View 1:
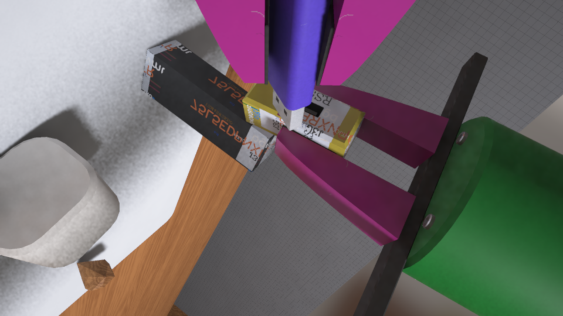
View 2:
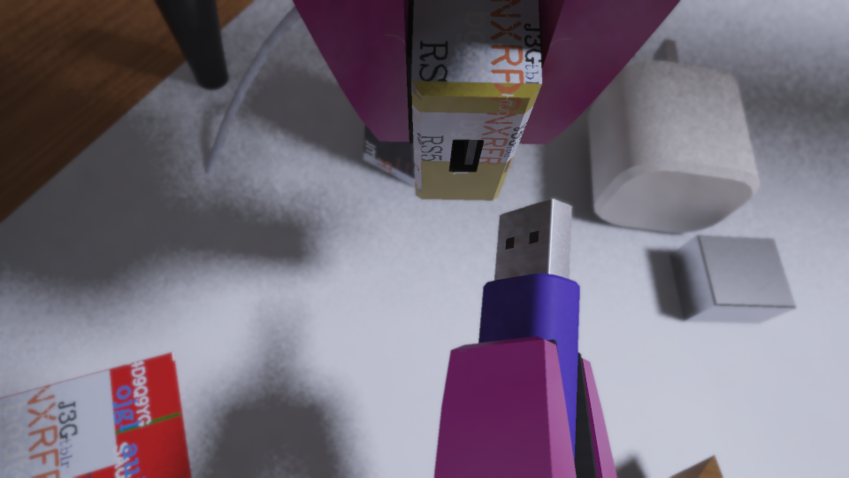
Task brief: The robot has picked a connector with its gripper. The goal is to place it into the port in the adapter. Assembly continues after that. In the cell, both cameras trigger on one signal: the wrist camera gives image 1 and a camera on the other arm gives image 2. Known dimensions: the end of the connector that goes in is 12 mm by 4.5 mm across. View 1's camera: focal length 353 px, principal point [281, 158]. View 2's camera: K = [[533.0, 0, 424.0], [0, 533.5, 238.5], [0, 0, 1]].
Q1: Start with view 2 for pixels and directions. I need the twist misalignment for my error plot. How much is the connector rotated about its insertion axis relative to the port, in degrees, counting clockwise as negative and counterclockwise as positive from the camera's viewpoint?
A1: -33.8°

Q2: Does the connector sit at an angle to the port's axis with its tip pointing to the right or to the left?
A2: right

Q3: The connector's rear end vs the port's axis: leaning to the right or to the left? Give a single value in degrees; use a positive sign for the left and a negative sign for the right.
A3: 5.4

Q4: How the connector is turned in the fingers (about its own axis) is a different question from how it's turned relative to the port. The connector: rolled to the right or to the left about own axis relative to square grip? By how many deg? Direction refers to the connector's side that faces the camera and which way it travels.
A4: 26.7 deg left

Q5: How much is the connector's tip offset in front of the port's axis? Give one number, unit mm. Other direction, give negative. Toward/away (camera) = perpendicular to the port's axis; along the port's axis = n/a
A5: -3
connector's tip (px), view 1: [286, 114]
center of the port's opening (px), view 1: [305, 105]
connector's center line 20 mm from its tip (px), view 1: [291, 70]
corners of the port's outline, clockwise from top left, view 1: [293, 93], [324, 107], [318, 117], [287, 103]
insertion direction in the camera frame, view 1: [0.01, 0.42, 0.91]
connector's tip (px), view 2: [534, 210]
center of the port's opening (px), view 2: [465, 156]
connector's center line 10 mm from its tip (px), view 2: [530, 270]
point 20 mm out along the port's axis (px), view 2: [465, 278]
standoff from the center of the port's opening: 8 mm
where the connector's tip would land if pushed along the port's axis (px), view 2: [532, 162]
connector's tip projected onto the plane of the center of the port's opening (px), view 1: [286, 127]
